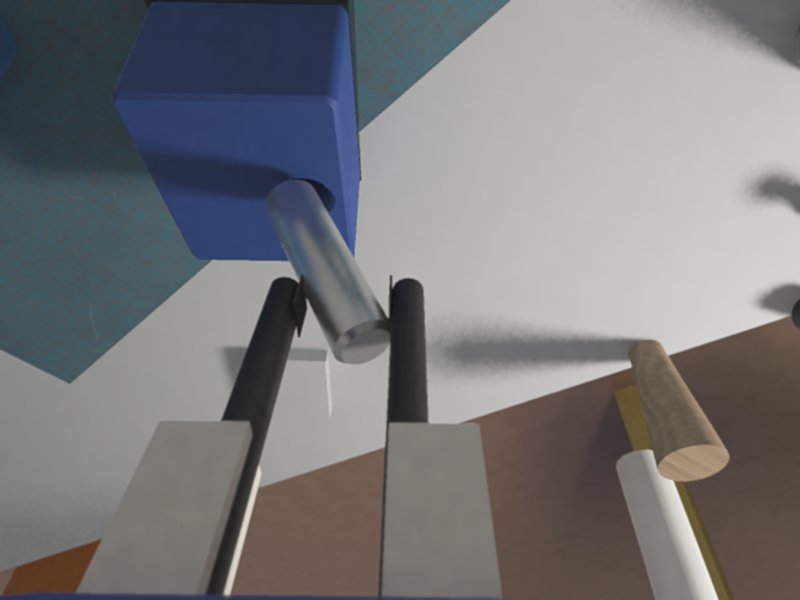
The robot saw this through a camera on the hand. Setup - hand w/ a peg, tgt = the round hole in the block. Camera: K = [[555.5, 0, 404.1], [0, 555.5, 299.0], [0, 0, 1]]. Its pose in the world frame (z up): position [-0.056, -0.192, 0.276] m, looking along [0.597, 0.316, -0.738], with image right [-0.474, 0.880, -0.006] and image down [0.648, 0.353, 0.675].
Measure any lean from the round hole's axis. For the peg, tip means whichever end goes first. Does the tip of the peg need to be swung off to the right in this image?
Yes.
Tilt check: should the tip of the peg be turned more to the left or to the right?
right
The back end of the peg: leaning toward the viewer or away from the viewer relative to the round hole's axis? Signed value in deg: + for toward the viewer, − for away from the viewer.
14.6
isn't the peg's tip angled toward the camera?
no
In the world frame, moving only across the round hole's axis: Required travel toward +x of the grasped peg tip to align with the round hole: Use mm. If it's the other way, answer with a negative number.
4.4
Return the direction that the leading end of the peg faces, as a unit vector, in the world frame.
[0.09, -0.44, -0.89]
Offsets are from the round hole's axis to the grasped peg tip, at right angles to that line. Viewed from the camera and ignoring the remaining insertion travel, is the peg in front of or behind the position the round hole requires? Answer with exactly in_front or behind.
in_front
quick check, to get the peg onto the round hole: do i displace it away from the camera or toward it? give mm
away from the camera, 6.3 mm
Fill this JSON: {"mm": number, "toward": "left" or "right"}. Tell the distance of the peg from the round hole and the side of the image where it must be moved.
{"mm": 6.0, "toward": "right"}
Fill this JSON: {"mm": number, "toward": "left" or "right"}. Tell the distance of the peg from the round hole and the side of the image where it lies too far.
{"mm": 6.0, "toward": "left"}
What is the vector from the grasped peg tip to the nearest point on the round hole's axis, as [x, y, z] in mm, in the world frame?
[4.4, 7.1, -2.1]
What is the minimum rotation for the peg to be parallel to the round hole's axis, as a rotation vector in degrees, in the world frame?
[18, 18, -7]
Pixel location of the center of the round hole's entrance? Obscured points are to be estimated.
(305, 198)
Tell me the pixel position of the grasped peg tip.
(289, 199)
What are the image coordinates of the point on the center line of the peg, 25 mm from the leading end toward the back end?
(311, 240)
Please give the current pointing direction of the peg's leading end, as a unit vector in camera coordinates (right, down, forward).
[-0.43, -0.70, 0.57]
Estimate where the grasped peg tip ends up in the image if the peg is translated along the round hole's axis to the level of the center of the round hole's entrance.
(291, 185)
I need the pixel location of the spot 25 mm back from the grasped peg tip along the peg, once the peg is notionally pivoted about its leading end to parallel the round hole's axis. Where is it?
(281, 252)
